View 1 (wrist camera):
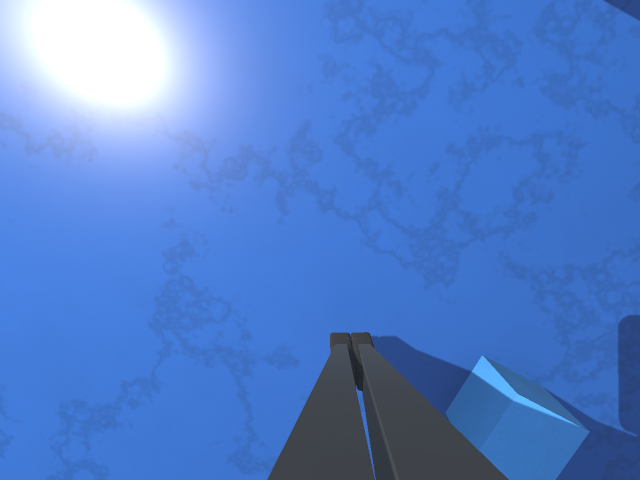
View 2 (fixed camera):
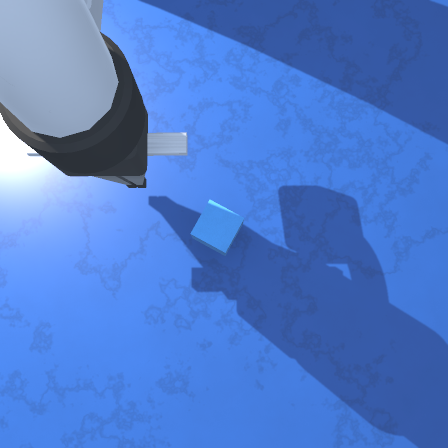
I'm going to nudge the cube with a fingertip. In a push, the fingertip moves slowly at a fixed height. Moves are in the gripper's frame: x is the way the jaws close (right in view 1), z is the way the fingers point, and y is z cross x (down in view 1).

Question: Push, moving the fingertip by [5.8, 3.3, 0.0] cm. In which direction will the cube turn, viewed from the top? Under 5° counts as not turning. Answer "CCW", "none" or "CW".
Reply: none

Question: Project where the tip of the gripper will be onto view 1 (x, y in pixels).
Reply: [498, 420]

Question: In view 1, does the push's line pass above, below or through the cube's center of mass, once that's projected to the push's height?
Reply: Through it
